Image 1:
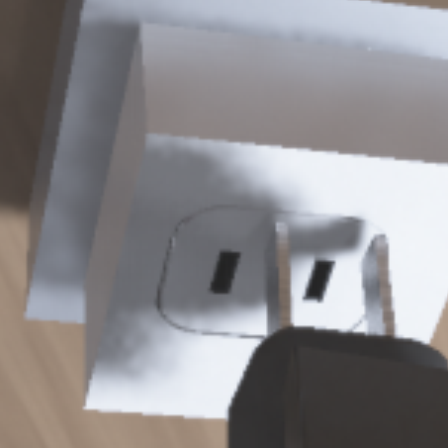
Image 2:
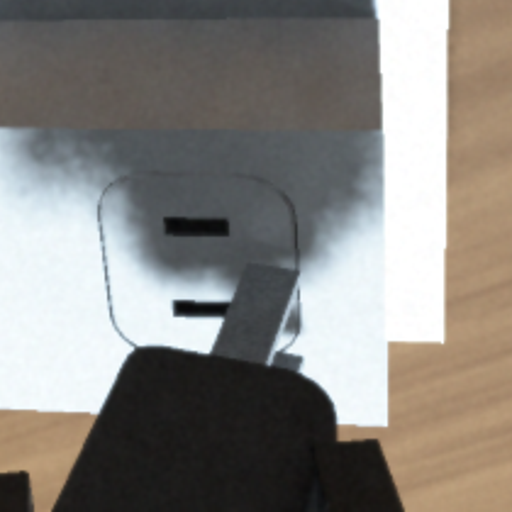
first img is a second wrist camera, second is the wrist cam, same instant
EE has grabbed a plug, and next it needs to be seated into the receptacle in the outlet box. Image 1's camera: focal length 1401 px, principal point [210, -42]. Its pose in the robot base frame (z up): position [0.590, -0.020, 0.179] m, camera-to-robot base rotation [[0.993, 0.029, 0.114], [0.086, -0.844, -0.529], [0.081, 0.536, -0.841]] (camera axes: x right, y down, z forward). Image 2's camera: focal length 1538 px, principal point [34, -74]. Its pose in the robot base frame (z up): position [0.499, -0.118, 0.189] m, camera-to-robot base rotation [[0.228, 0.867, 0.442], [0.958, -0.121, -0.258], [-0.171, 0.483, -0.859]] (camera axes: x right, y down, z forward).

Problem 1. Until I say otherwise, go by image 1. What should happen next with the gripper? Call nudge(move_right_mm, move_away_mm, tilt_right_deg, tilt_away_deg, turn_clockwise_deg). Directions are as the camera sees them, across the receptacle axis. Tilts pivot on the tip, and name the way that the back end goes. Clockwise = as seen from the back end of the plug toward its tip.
nudge(-7.5, 6.7, 6, -10, 0)
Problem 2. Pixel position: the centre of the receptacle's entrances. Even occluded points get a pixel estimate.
[272, 276]
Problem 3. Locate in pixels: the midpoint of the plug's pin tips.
[324, 240]
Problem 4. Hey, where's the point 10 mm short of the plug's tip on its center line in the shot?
[329, 309]
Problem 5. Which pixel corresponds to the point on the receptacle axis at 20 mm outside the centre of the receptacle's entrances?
[291, 399]
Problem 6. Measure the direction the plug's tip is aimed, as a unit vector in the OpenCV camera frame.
[0.00, -0.69, 0.72]
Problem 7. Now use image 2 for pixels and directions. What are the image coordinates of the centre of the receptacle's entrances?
[200, 268]
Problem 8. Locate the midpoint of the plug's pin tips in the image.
[276, 312]
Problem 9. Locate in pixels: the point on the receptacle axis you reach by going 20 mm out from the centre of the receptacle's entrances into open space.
[185, 393]
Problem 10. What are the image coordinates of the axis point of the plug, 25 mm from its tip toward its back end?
[218, 466]
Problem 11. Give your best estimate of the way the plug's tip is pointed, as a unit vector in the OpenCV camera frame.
[0.37, -0.44, 0.82]
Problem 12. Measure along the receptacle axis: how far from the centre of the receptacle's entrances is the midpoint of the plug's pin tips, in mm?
2.0 mm
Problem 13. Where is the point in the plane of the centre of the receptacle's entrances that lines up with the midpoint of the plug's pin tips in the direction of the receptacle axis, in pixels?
[277, 300]
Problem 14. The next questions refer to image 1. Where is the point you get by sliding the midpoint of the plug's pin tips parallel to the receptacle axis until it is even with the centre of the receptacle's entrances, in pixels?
[322, 229]
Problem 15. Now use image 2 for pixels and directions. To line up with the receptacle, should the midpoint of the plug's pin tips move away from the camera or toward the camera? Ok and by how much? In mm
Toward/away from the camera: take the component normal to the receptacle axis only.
toward, 3.5 mm
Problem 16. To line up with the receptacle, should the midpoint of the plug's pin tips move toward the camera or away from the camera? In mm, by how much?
toward, 3.5 mm
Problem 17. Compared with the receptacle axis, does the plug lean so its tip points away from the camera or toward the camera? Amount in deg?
away, 0.8 degrees
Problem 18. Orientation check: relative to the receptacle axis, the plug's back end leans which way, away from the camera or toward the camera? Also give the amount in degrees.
toward, 0.8 degrees
